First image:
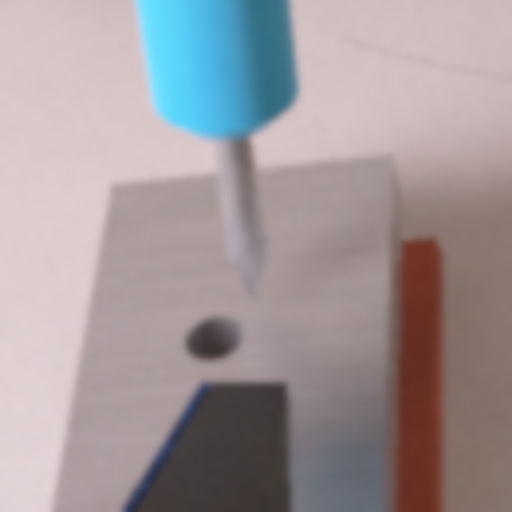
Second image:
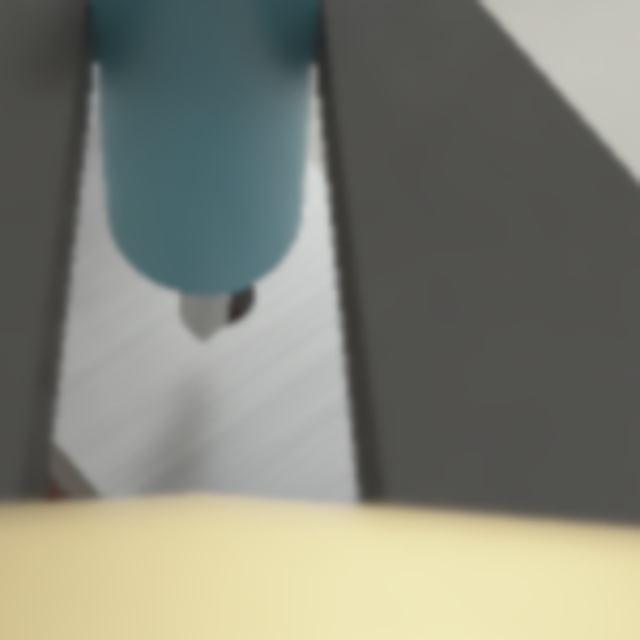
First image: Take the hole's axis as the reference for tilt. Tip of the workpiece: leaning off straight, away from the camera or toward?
Toward
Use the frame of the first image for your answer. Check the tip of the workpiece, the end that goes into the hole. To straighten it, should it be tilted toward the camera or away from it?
Away from it
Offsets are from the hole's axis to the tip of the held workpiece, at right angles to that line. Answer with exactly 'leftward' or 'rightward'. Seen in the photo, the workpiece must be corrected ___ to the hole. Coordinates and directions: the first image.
leftward
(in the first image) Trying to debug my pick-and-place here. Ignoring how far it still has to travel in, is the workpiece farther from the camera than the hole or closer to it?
Farther
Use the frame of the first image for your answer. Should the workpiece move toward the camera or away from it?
toward
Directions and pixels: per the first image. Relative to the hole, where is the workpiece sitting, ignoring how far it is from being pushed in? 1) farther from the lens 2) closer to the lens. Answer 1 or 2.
1
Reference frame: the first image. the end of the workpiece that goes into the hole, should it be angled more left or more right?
right
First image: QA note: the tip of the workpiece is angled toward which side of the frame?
Left
